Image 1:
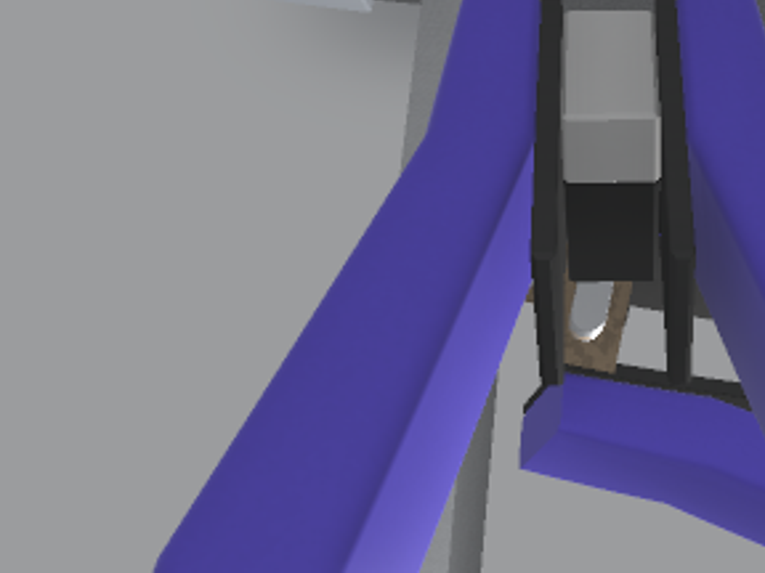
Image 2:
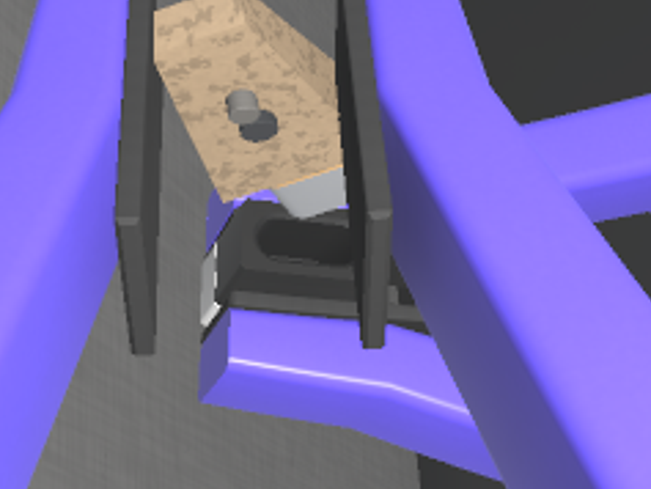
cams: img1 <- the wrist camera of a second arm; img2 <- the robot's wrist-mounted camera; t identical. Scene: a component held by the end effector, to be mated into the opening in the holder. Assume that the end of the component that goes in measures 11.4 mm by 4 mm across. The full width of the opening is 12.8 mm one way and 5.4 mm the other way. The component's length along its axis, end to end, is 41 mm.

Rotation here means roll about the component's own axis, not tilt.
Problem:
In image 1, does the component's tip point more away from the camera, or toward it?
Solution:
toward
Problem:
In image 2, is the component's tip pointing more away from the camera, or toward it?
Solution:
away
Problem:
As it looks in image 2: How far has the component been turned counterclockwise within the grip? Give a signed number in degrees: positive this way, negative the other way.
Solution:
7
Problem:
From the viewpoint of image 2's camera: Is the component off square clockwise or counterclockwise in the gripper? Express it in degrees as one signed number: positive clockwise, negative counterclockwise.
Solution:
-7
